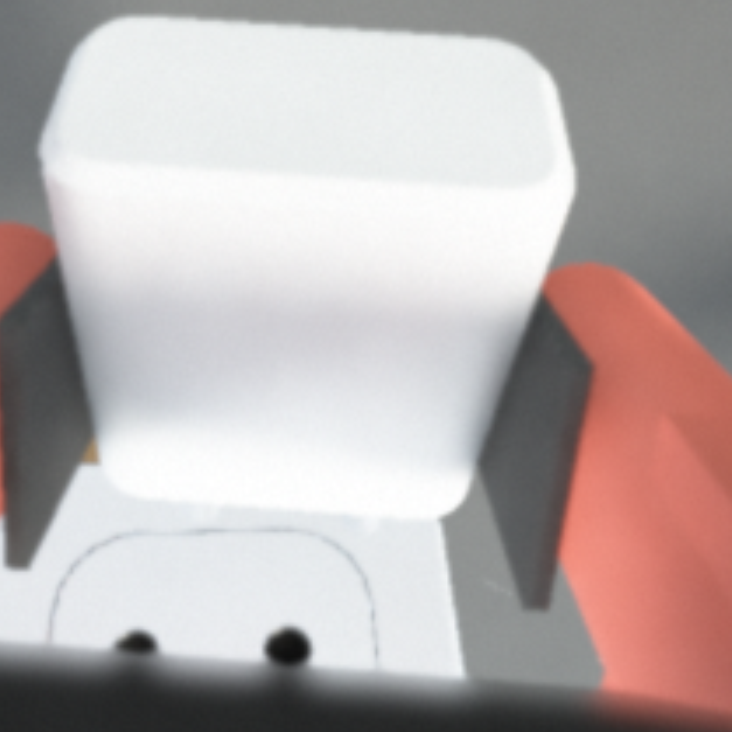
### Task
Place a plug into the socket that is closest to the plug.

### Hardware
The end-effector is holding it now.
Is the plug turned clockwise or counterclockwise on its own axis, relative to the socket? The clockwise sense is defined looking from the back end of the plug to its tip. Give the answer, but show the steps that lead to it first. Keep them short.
Across its tip, its midline runs from (183, 506) to (377, 521)
Matched to the socket, that would run from (182, 515) to (377, 513)
So it's rolled about 6° clockwise
Final answer: Clockwise
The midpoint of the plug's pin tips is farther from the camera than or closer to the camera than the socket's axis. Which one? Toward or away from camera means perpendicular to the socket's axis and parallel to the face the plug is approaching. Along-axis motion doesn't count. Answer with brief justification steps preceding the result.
Tip at (280, 514), socket at (211, 651)
Gap along the axis ≈ 15.6 mm
Pushed straight in, it lands at (278, 569)
Its miss has a component of 78.3 px farther from the camera
Scale that way ≈ 7.63 px/mm
Offset = 78.3 / 7.63 = 10.3 mm
Final answer: Farther
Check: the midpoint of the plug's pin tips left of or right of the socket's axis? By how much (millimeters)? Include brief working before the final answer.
Tip at (280, 514), socket at (211, 651)
Gap along the axis ≈ 15.6 mm
Pushed straight in, it lands at (278, 569)
Its miss has a component of 70.7 px right
Scale that way ≈ 7.82 px/mm
Offset = 70.7 / 7.82 = 9.0 mm
Final answer: 9.0 mm right
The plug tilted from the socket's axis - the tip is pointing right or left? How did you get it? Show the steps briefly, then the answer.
Tip at (280, 514)
50 mm back along its center line: (302, 200)
If it were straight, that would be at (286, 216)
The difference has a component of 17.6 px right
At about 12.7 px/mm, that's 17.6 / 12.7 = 1.4 mm
Its back end leans asin(1.4 / 50) = 2° that way, so its tip points left
Final answer: Left
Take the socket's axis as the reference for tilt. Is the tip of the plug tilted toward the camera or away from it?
toward
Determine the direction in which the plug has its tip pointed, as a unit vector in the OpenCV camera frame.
[-0.03, 0.66, 0.75]
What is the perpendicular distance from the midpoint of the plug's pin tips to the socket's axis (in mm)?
13.7
